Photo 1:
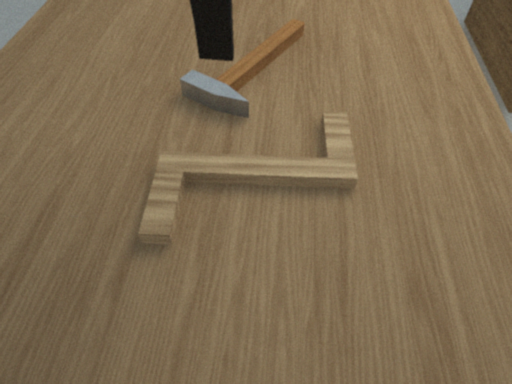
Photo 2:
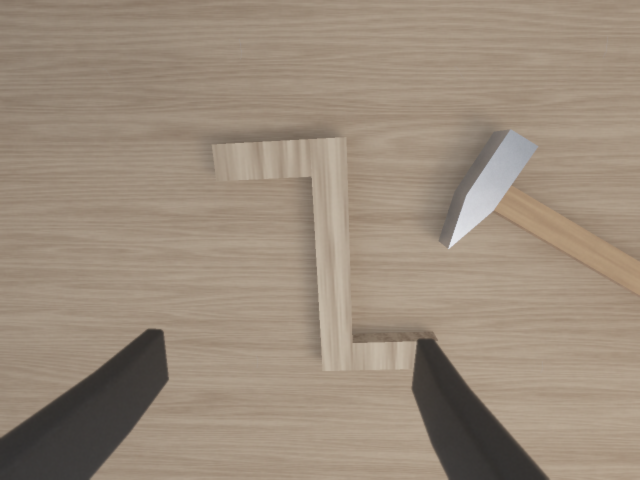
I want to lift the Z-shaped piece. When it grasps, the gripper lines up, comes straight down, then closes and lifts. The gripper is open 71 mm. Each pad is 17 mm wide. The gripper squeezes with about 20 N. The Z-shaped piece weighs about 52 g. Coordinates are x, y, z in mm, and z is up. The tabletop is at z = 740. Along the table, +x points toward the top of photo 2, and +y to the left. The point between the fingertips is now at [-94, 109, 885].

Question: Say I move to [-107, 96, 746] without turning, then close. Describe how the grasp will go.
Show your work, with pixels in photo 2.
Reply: Open fingertips: [281, 256] and [381, 259]
Their height above the table: 6 mm
Way in: clear.
The fingers overlap it by 7 mm from their tips.
Width at the pads: 23 mm
Once gripped, the pads press on it head-on.
Weight: about 52 g
Center of mass: [333, 262], 3 mm horizontally from the middle of where it's gripped
The pads can hold that.
Answer: It's held firmly, and lifts cleanly.

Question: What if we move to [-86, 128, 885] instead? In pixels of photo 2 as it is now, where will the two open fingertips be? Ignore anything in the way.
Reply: [97, 332] and [347, 341]

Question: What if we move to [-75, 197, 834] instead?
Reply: [18, 244] and [180, 249]

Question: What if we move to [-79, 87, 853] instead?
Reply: [261, 271] and [453, 277]

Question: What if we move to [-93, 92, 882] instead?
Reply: [227, 349] and [470, 358]

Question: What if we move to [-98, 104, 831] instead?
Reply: [235, 293] and [393, 298]

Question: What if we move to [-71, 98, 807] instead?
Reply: [257, 223] and [399, 227]

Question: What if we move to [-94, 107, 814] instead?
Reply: [239, 271] and [381, 275]
